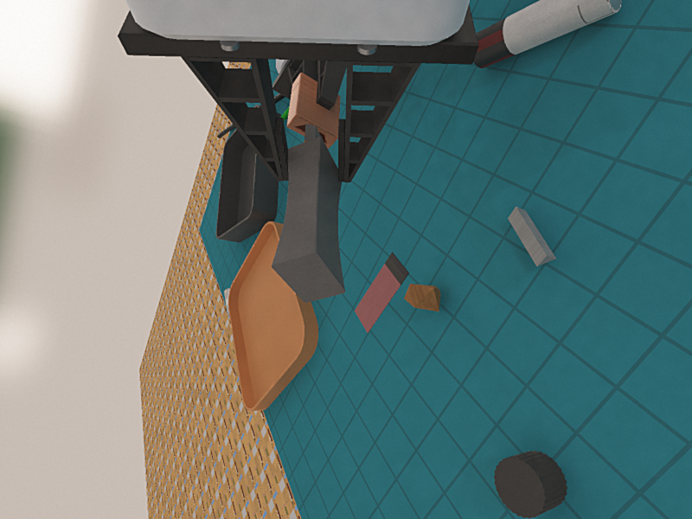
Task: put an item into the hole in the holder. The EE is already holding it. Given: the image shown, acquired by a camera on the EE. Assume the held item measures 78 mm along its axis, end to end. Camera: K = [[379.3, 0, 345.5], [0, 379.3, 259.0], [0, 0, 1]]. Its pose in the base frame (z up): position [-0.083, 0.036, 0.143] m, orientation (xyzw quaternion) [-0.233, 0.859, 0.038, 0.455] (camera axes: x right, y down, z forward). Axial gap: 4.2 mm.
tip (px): (317, 136)
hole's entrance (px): (313, 132)
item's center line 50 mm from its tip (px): (313, 216)
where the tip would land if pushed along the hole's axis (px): (317, 129)
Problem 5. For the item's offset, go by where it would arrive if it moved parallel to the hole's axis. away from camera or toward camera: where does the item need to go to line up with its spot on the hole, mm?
away from camera, 2.4 mm
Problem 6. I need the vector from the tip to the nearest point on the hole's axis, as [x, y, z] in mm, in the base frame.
[2.1, 2.2, 0.6]
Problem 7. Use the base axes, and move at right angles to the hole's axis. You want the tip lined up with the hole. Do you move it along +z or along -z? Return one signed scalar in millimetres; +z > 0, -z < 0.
+0.6
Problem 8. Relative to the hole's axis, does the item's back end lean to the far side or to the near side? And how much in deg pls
near side, 12 deg
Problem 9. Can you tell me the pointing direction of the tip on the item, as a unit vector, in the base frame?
[0.83, -0.50, -0.24]
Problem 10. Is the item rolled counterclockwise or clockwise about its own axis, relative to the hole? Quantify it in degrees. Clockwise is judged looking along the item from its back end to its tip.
clockwise, 32 deg
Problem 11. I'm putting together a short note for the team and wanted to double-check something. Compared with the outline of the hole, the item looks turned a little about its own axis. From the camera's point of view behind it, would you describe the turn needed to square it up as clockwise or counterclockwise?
Counterclockwise
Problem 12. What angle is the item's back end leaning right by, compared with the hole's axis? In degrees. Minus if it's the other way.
+1
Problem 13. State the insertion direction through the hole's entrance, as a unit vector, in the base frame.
[0.73, -0.67, -0.16]
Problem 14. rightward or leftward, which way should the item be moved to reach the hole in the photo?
leftward
